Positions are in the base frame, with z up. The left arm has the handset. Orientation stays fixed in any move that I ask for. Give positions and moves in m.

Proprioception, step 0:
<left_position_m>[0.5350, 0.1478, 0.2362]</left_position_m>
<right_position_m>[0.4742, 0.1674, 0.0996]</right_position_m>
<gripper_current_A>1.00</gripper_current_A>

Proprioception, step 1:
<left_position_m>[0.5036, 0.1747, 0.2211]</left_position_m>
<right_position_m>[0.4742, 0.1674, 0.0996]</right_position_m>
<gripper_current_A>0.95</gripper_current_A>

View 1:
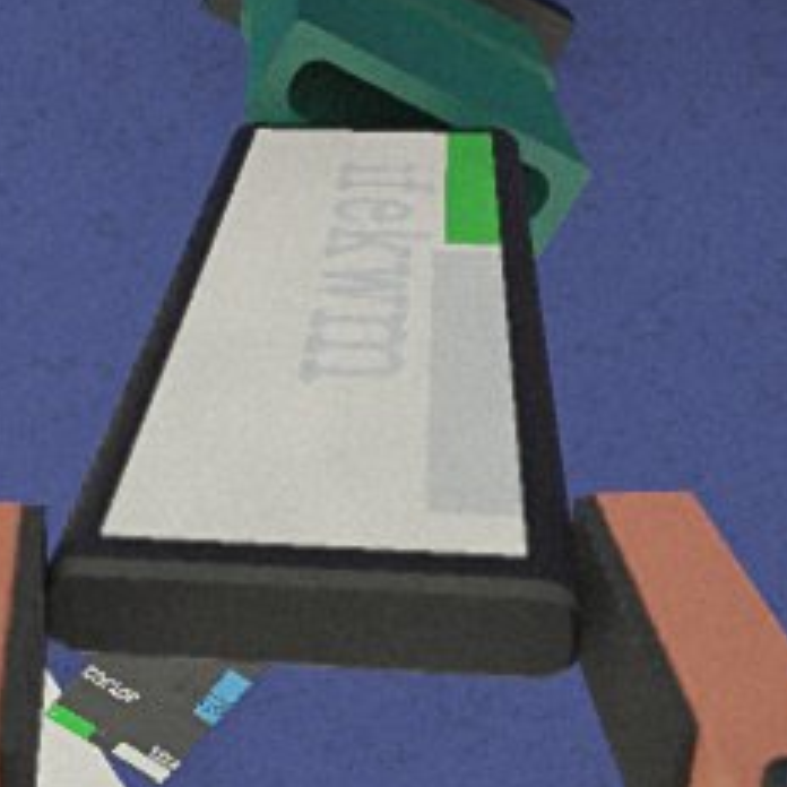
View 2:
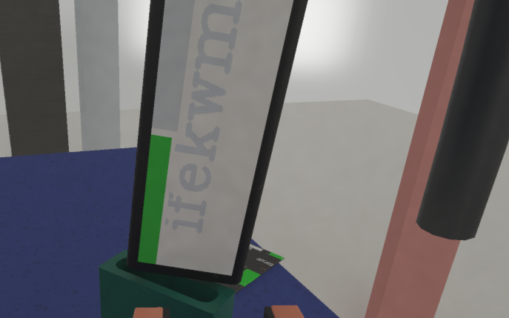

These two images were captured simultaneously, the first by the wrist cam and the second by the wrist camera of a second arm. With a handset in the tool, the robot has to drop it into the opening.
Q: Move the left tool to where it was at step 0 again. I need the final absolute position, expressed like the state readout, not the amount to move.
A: [0.5350, 0.1478, 0.2362]
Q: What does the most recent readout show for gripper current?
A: 0.95 A
